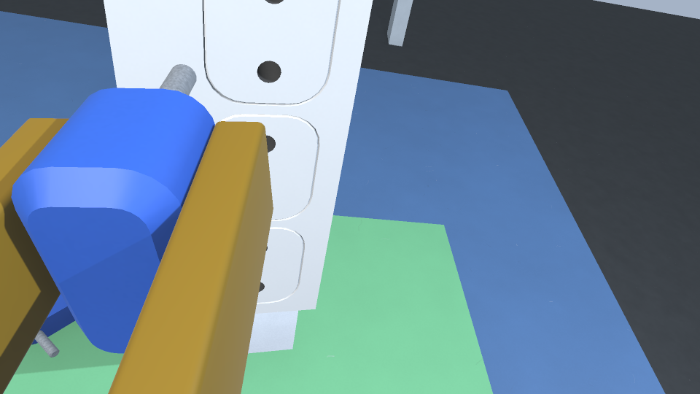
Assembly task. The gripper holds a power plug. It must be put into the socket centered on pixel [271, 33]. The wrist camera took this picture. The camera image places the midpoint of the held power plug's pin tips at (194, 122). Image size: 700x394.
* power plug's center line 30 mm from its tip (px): (141, 235)
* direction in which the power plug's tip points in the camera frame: [-0.01, -0.63, 0.77]
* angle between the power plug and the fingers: 0°
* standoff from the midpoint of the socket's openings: 28 mm
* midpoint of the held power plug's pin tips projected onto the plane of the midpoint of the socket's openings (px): (197, 56)
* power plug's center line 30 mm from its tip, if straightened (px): (189, 237)
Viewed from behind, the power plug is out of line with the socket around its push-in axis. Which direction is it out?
Counterclockwise
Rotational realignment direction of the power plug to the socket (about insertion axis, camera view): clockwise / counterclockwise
clockwise
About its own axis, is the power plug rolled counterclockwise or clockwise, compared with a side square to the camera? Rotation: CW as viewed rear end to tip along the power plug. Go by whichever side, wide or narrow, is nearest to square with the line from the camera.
counterclockwise
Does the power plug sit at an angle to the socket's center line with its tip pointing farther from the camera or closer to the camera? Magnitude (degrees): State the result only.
farther, 1°
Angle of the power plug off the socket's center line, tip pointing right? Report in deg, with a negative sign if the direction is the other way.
+12
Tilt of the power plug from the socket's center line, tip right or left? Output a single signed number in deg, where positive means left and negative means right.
-12
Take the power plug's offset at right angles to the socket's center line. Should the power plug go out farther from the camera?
No
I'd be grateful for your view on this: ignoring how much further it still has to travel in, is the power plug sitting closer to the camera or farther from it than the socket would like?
farther
